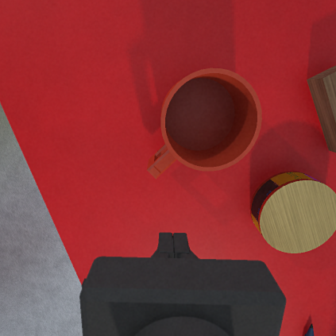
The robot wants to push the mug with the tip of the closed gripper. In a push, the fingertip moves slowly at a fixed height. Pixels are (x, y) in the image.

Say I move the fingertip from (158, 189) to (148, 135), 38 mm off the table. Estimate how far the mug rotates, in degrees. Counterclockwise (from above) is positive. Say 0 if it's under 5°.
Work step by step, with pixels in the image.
In the image, it goes mostly up.
The center of mass is at (198, 122).
The push's line passes left of the center of mass.
Pushing up, left of the center of mass, turns it clockwise.
Answer: -31
